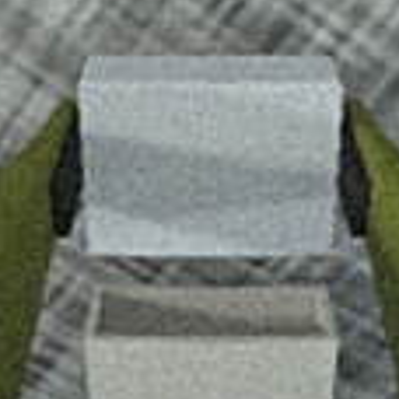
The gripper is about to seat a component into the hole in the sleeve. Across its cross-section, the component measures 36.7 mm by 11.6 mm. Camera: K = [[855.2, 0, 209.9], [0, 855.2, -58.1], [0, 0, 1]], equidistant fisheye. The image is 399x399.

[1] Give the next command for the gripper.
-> It's lined up and straight, so guide it straight in.
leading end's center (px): [210, 238]
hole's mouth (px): [211, 313]
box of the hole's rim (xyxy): [94, 289, 327, 334]
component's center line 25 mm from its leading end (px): [210, 95]
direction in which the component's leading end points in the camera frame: [0.00, 0.97, 0.24]
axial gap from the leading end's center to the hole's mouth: 15.4 mm
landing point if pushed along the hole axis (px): [210, 313]
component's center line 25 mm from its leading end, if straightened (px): [210, 95]
